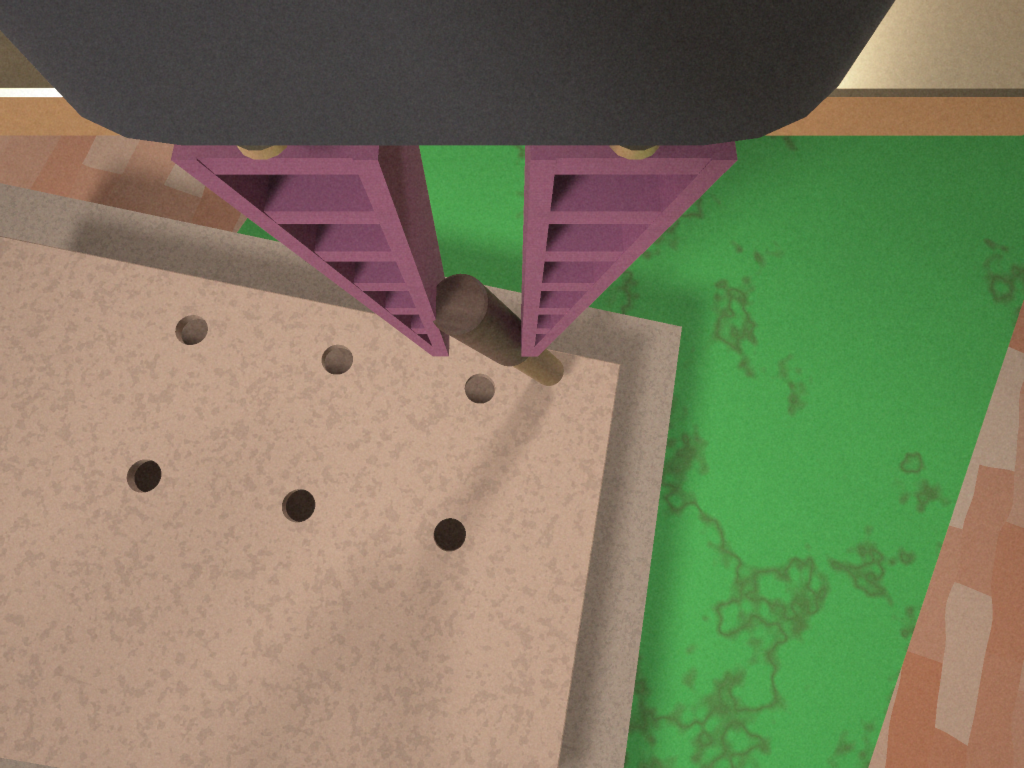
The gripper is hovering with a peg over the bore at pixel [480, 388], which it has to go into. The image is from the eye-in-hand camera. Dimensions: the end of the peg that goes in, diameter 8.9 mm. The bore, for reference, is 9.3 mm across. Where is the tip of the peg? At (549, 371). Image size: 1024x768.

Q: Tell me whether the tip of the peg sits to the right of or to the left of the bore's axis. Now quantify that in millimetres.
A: Right, 20.3 mm

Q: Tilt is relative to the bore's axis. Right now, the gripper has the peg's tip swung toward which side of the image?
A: Right

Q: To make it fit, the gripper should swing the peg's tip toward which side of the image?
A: Left

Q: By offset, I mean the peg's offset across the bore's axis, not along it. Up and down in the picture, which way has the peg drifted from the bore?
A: Up

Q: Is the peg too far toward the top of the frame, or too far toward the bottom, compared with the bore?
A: Too far toward the top

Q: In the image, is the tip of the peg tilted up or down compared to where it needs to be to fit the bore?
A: up

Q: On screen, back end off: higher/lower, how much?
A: Lower, 3°

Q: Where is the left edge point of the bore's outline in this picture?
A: (464, 388)

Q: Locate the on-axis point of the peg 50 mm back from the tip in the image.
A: (500, 335)

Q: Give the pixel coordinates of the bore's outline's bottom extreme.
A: (479, 403)

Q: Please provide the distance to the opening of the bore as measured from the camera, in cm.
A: 17.8 cm

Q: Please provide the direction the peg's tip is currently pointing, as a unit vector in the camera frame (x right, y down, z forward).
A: [0.27, 0.14, 0.95]

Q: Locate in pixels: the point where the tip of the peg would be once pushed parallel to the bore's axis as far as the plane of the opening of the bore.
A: (546, 374)

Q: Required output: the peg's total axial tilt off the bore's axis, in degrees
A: 21 degrees
